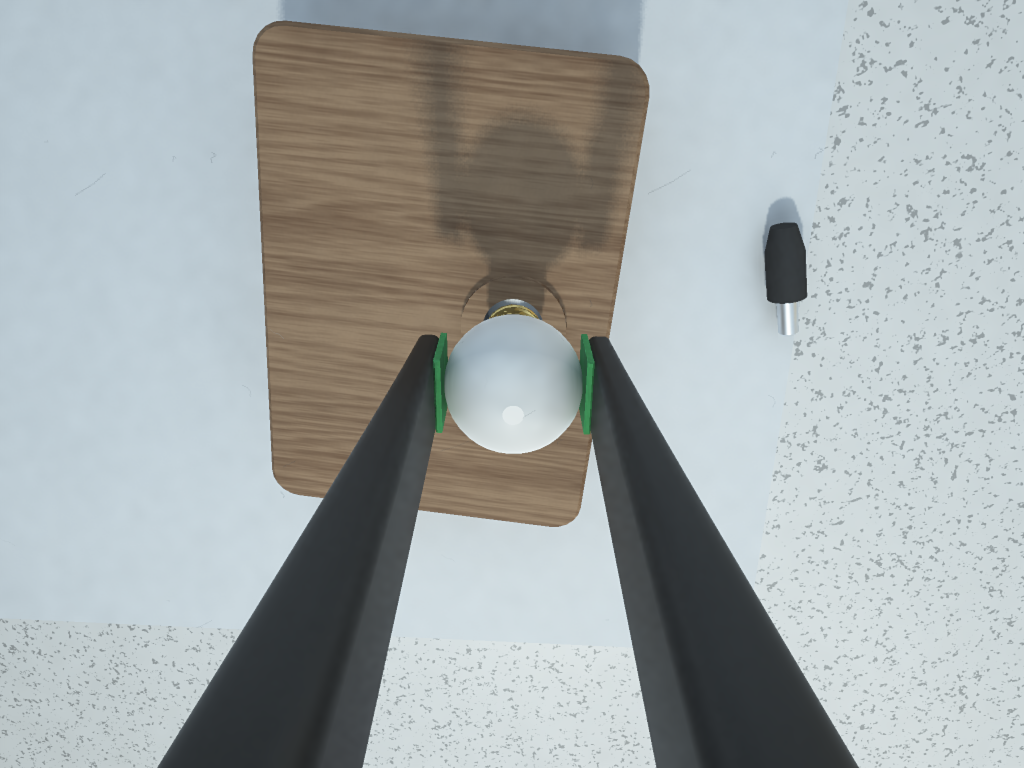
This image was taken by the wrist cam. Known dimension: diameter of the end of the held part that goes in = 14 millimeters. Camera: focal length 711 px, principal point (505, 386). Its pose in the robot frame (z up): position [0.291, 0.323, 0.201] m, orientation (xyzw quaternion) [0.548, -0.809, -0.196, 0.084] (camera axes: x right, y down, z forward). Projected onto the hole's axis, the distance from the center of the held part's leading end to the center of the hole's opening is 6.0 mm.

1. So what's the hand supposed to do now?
Tilt the held part's back end 4 degrees left, pivoting on its leading end. Move the held part 2 mm away from the camera. Then push it straight in.
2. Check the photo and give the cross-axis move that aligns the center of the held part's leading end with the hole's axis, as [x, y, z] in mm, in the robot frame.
[-1.2, 1.2, 0.0]
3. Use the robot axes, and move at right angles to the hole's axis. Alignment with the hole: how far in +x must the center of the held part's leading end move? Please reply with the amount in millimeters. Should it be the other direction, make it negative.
-1
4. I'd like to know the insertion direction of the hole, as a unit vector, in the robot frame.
[0.00, 0.00, -1.00]
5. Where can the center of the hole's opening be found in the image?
(513, 328)
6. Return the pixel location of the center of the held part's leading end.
(513, 330)
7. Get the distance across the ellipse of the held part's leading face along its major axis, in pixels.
56
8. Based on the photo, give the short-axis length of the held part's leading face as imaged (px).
52
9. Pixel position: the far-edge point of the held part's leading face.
(508, 356)
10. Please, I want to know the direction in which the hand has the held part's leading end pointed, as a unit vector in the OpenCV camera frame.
[0.01, -0.42, 0.91]
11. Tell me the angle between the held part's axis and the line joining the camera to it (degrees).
20
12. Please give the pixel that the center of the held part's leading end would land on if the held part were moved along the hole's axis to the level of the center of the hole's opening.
(515, 322)
